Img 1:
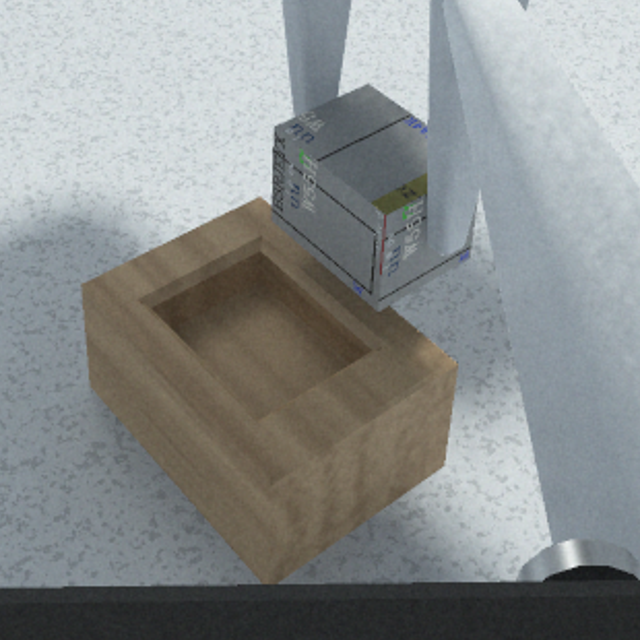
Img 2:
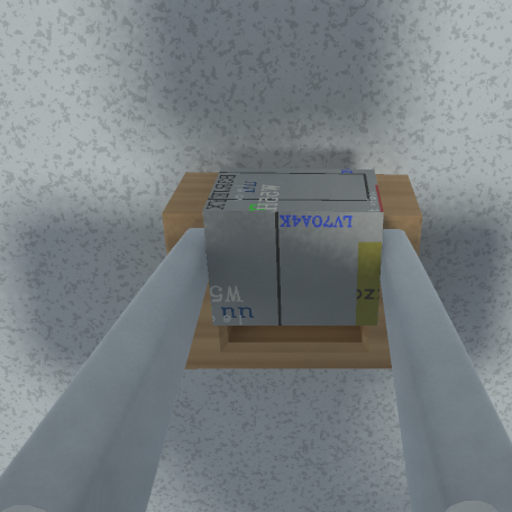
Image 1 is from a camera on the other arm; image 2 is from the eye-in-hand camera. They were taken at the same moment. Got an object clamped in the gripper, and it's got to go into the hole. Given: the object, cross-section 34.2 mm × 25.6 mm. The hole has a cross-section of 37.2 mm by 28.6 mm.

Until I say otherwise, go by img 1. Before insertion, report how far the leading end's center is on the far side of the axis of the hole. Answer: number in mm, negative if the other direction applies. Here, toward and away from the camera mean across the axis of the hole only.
16.7

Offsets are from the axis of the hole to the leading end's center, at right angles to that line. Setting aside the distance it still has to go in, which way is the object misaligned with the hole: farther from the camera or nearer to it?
Farther

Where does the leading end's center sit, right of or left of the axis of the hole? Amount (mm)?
Right, 21.7 mm

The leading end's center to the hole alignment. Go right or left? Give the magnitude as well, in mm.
Left, 21.7 mm

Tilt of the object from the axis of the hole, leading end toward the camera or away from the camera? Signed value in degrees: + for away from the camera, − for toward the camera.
0

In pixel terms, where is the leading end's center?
(369, 239)

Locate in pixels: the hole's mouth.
(260, 322)

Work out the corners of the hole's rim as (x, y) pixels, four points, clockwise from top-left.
(150, 300), (260, 243), (373, 343), (260, 412)

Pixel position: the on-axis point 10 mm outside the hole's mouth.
(261, 286)

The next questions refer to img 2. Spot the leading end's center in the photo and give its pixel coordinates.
(298, 221)

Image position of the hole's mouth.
(294, 302)

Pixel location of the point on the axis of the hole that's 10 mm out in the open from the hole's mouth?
(292, 322)

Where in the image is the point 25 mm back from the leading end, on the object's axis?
(294, 271)

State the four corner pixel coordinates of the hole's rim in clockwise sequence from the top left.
(220, 253), (366, 254), (362, 346), (227, 346)

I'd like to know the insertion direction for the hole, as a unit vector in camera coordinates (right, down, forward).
[-0.04, -0.47, 0.88]

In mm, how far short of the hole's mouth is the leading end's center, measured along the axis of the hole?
8.9 mm

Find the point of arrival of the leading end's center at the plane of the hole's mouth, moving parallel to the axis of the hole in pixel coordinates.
(300, 206)

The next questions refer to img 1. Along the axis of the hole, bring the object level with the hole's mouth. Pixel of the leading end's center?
(367, 270)

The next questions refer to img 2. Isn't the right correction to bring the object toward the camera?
No

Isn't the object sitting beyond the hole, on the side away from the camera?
No
